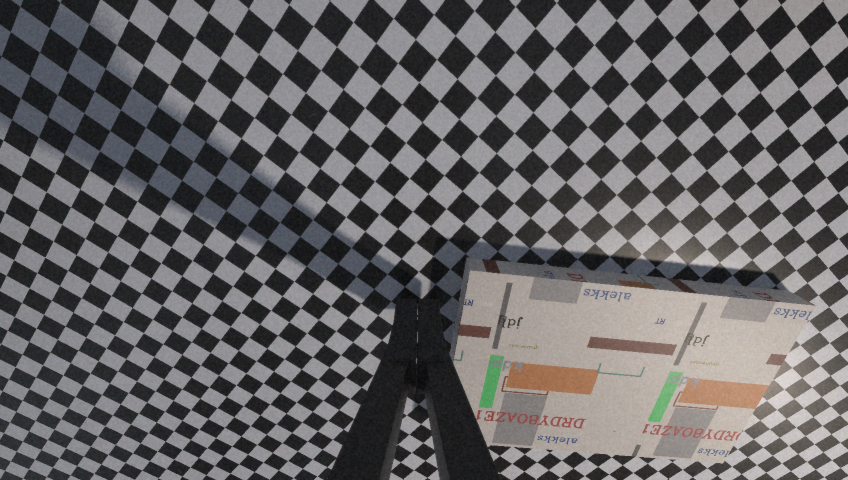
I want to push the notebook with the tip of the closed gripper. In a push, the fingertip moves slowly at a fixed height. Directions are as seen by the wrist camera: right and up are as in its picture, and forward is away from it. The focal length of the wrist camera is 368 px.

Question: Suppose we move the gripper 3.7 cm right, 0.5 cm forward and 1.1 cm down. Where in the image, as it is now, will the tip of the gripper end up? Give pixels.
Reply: (501, 336)

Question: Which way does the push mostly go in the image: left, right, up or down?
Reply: right

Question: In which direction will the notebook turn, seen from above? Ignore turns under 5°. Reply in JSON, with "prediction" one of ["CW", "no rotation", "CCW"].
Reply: {"prediction": "no rotation"}

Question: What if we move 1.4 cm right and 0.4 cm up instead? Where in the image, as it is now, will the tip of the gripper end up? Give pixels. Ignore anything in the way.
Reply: (449, 302)

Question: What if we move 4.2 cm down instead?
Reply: (417, 410)

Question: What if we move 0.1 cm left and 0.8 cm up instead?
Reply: (415, 295)
